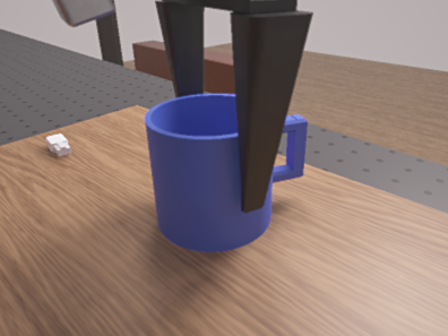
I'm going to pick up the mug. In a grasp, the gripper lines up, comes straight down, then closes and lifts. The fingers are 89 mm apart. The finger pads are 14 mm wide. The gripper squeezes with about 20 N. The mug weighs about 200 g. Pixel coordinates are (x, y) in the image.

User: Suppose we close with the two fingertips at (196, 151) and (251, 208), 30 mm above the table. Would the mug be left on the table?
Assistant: No.
